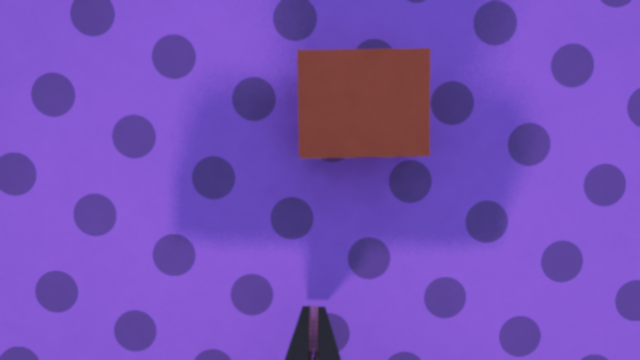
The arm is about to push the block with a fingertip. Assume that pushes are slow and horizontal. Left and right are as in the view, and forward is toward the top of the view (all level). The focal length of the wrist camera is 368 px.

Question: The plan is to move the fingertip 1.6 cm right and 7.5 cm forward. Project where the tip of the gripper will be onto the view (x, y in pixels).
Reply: (355, 128)

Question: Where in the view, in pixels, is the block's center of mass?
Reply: (359, 109)

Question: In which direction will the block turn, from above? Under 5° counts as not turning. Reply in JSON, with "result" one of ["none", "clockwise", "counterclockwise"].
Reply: {"result": "none"}

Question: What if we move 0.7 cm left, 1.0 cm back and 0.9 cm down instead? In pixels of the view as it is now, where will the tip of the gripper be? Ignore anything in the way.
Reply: (298, 330)

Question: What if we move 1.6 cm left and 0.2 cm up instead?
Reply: (273, 319)
